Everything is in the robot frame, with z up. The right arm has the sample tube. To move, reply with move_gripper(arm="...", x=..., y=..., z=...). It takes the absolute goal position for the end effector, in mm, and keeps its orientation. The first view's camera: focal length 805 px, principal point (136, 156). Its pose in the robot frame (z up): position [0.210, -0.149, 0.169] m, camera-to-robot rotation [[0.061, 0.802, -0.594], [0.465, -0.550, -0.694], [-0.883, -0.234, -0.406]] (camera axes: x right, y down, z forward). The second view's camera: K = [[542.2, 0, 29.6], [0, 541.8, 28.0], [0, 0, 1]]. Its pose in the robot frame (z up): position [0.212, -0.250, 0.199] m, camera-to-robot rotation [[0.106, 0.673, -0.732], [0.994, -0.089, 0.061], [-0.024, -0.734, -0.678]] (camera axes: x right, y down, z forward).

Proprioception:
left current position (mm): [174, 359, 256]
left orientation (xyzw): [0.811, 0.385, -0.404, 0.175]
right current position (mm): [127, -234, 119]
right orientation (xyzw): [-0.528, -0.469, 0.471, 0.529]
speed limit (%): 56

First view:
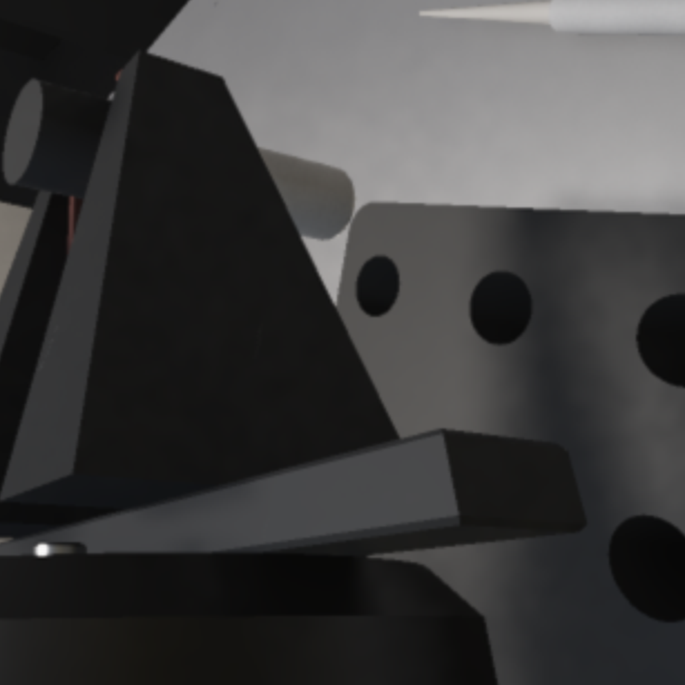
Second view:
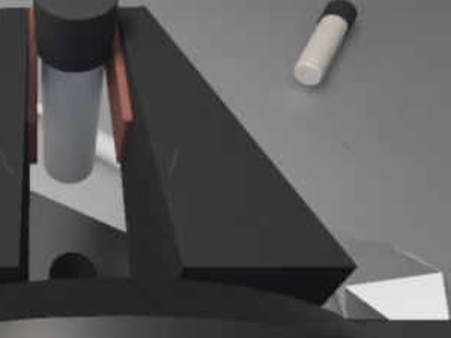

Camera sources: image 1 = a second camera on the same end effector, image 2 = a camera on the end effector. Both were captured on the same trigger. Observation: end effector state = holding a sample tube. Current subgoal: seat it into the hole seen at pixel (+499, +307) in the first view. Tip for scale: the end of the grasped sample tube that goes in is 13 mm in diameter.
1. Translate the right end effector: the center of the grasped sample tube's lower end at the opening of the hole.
move_gripper(arm="right", x=141, y=-234, z=84)
